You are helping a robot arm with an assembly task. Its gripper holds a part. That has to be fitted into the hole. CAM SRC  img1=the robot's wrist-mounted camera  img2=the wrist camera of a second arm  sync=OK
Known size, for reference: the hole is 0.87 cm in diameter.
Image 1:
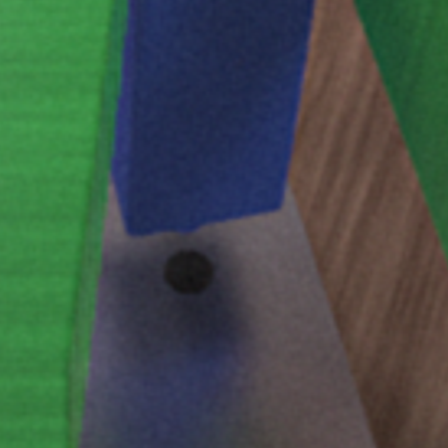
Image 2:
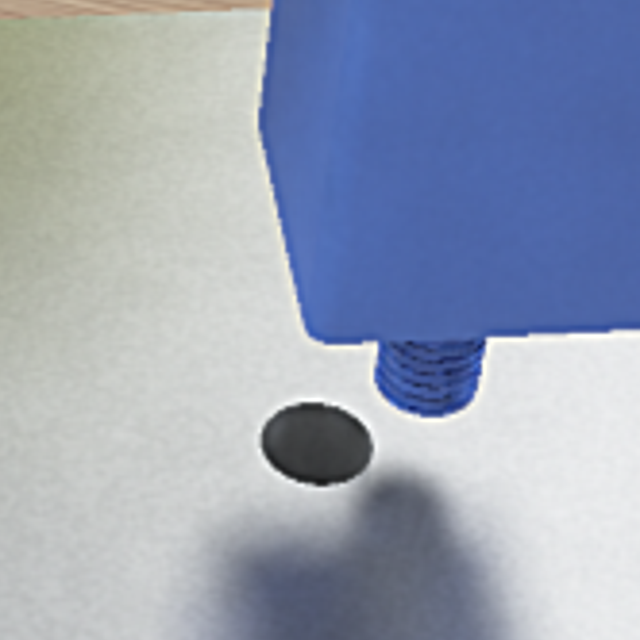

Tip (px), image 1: (183, 214)
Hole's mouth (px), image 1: (188, 272)
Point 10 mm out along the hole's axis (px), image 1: (192, 242)
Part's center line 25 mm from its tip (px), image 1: (191, 129)
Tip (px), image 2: (425, 382)
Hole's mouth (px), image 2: (316, 443)
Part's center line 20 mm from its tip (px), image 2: (461, 180)
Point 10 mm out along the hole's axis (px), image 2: (329, 352)
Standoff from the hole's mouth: 7 mm
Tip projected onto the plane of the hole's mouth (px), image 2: (414, 442)
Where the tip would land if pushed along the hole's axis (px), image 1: (180, 234)
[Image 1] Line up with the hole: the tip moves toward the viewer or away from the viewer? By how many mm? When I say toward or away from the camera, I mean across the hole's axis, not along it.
Toward, 7 mm
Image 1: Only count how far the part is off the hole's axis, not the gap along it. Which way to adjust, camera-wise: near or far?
Near.
